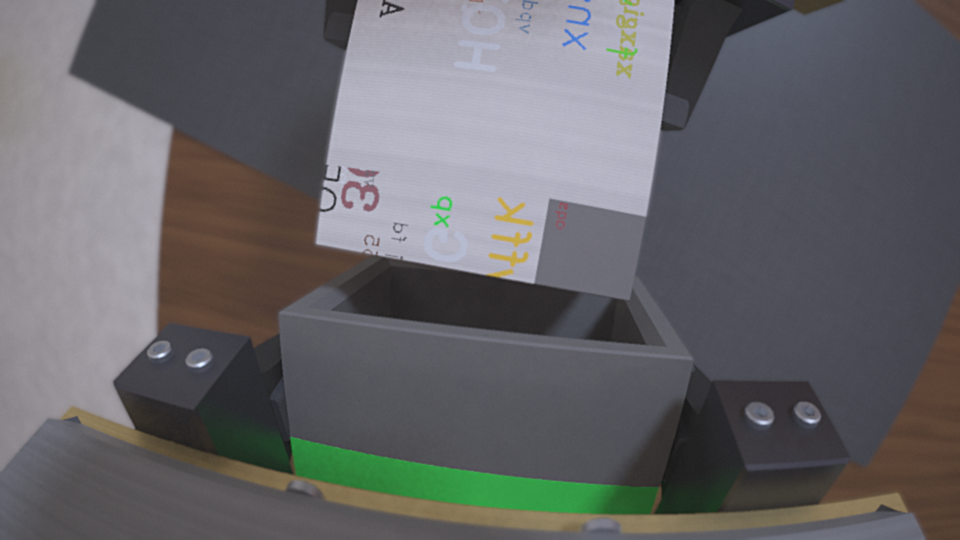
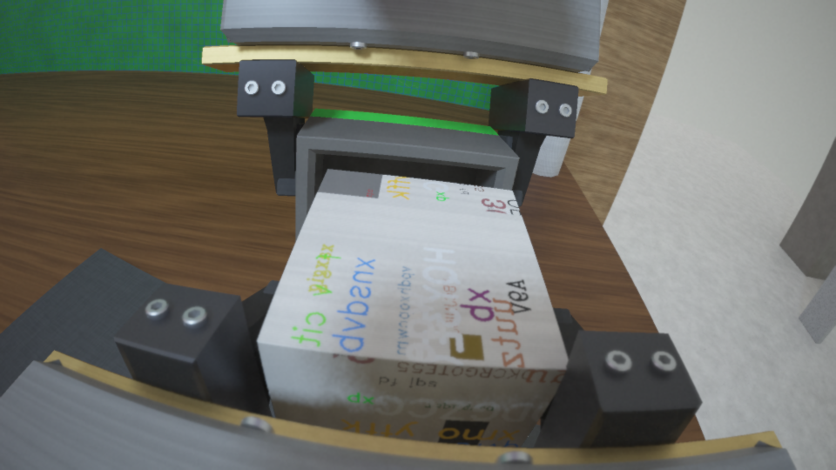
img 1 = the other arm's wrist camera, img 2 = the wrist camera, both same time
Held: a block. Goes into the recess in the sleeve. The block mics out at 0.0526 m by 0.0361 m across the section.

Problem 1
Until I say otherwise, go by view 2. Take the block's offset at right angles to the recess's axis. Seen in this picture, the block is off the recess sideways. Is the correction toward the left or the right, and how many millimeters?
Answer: Toward the left, 3.3 mm

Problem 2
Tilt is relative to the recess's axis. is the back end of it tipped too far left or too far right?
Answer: left

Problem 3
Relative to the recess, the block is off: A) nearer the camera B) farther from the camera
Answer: B

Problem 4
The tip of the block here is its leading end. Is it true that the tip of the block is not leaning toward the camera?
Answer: No

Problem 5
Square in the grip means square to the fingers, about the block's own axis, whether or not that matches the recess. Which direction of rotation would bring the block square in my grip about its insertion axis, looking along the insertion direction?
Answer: Counterclockwise
